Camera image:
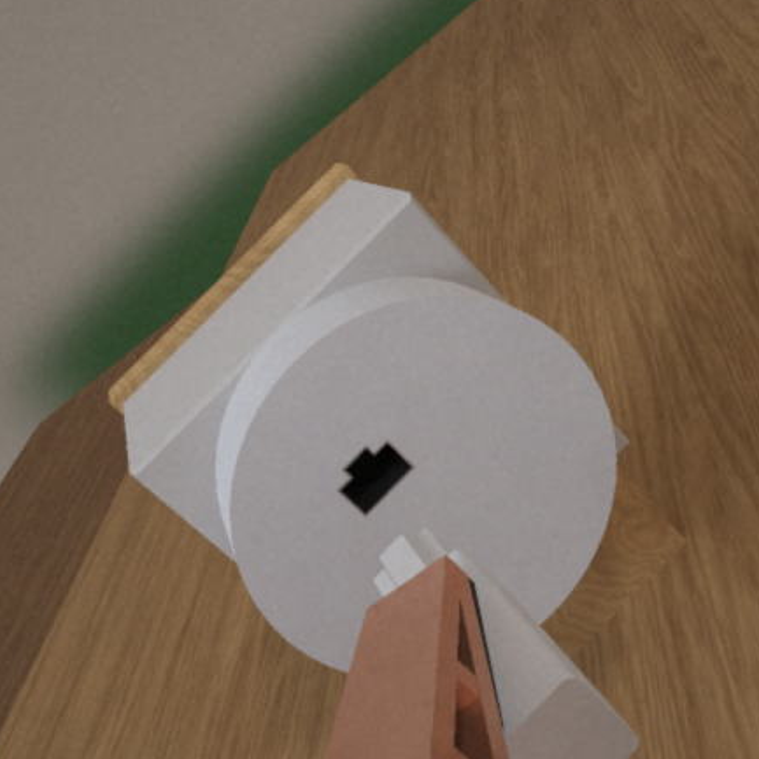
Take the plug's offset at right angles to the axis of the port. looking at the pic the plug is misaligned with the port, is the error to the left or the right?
to the left

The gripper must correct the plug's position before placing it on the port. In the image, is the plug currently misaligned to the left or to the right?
To the left

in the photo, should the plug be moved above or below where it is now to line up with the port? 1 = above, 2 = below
1
